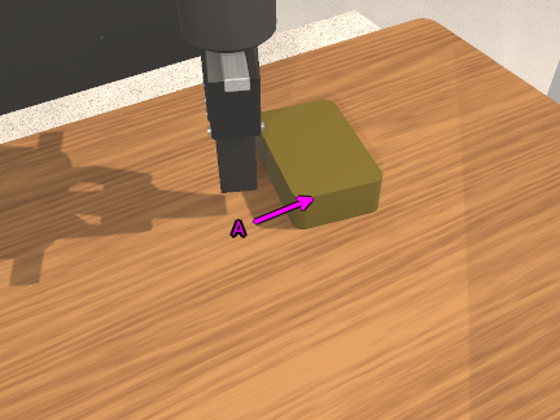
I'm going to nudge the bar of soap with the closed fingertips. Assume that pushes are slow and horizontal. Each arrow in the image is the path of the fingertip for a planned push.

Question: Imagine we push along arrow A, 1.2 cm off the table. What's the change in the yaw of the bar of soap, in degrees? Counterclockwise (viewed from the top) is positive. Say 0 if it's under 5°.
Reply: 21
